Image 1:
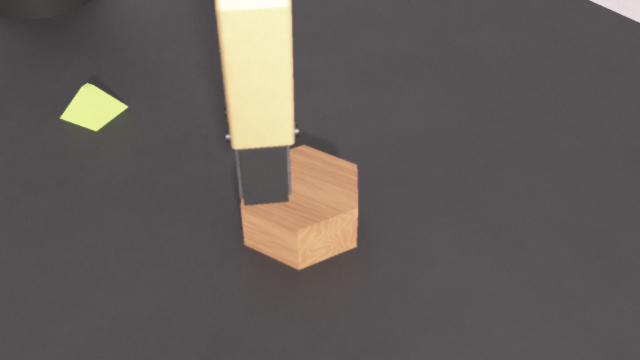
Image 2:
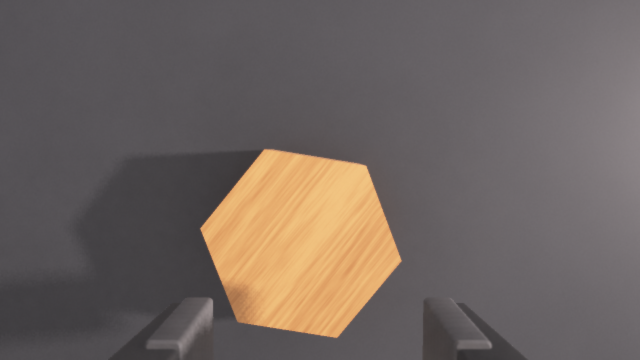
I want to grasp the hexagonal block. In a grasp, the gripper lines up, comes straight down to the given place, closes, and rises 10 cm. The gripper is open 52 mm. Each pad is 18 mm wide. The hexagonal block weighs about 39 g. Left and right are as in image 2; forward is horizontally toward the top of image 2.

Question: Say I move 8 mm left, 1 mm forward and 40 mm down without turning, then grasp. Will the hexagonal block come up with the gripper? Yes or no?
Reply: No
